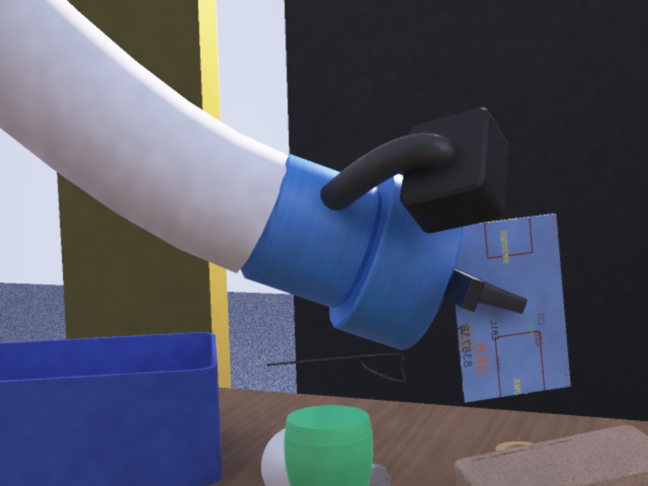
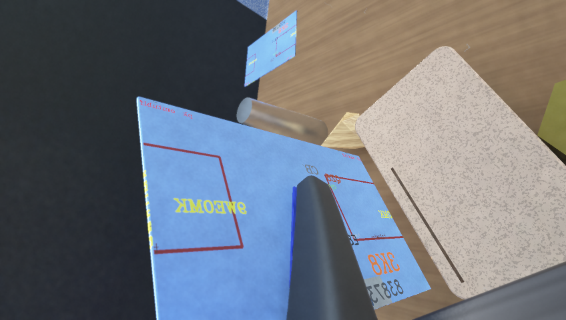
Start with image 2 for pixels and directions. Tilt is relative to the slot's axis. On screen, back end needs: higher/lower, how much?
Lower, 2°
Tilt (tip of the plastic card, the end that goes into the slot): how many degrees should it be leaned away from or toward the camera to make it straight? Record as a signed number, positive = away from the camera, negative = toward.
2°
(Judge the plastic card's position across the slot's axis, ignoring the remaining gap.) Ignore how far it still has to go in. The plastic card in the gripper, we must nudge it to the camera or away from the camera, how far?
To the camera, 1.2 mm.
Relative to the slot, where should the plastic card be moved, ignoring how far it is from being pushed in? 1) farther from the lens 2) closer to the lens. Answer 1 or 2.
2
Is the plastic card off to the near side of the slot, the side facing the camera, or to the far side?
far
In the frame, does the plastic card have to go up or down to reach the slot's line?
It has to go down in the frame.
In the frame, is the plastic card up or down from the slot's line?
It's up from the line in the frame.
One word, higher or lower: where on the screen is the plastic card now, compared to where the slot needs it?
higher
